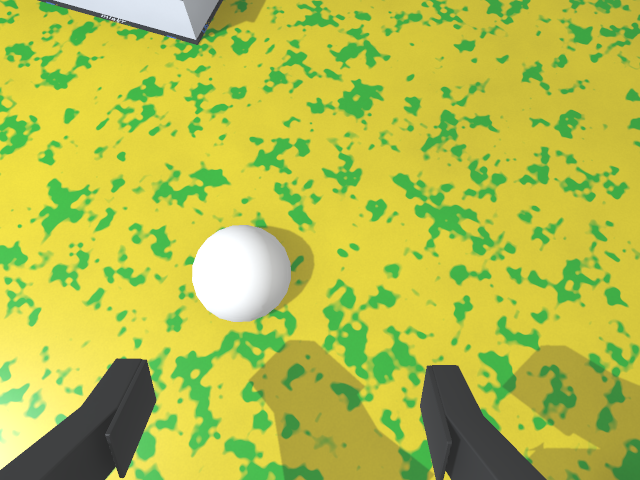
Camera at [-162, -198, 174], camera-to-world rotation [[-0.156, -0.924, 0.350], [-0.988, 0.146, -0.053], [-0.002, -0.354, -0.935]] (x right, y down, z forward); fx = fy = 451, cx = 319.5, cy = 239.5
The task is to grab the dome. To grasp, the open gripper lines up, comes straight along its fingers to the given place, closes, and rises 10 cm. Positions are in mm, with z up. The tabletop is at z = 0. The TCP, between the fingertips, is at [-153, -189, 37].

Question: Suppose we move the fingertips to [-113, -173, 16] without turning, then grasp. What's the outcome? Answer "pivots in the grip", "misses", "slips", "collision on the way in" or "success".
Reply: slips

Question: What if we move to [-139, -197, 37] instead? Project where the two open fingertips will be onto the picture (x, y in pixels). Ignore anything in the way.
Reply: [177, 329] and [438, 334]

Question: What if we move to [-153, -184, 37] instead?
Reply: [132, 383] and [404, 389]

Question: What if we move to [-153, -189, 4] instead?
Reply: [183, 385] and [403, 390]
